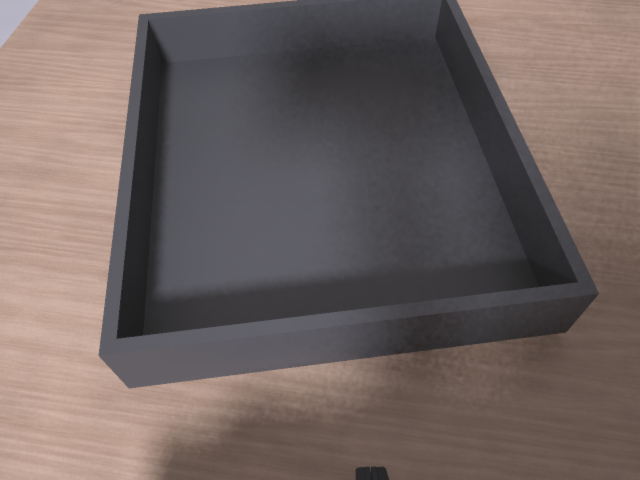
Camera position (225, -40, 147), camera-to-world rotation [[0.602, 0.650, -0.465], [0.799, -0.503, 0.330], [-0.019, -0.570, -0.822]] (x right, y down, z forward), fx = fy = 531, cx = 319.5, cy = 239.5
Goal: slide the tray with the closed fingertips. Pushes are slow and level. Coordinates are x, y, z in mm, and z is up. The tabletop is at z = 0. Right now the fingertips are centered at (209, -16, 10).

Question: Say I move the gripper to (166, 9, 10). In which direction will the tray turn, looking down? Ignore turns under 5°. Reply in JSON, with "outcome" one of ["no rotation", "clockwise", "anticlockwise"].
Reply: {"outcome": "no rotation"}
